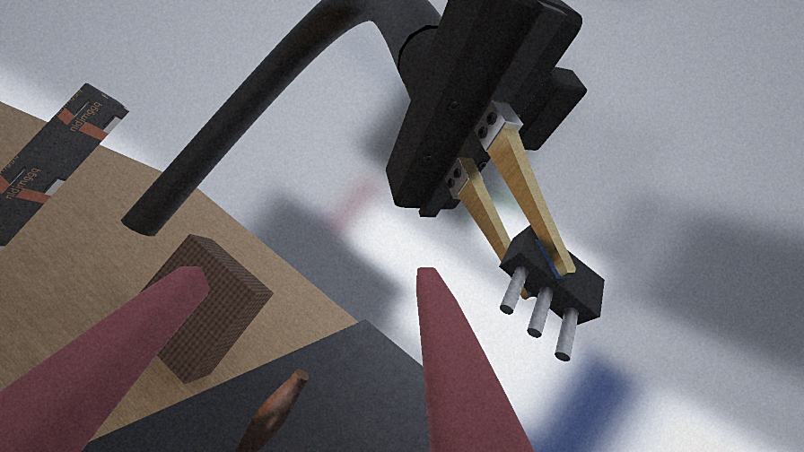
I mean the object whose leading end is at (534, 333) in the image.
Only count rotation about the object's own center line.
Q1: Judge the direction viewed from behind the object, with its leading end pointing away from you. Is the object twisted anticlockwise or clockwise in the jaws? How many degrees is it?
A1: anticlockwise, 5°

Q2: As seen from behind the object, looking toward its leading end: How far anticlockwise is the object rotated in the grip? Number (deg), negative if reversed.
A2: 5

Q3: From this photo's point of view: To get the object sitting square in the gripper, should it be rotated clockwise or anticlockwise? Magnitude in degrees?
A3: anticlockwise, 5°
